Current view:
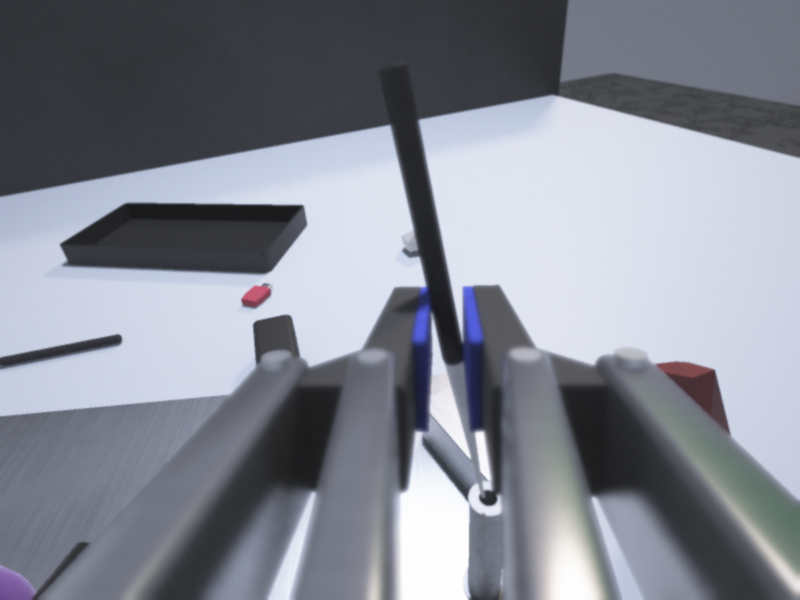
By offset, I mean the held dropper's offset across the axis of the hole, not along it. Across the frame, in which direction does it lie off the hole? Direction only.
left
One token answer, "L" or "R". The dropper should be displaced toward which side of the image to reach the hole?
R
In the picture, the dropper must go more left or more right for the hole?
More right
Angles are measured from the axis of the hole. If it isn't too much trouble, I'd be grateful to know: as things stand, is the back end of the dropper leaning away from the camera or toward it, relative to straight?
Away
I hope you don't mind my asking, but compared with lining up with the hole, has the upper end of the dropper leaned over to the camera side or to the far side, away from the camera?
Far side
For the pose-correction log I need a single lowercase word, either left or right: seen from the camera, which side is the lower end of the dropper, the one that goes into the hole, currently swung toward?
right
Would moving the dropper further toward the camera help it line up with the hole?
No
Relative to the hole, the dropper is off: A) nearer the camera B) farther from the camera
A
